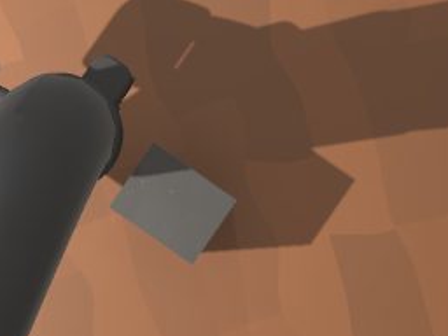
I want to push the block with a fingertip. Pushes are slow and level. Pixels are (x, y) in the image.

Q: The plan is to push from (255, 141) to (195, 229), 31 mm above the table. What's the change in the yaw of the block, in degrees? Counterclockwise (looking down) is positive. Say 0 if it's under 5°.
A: -57
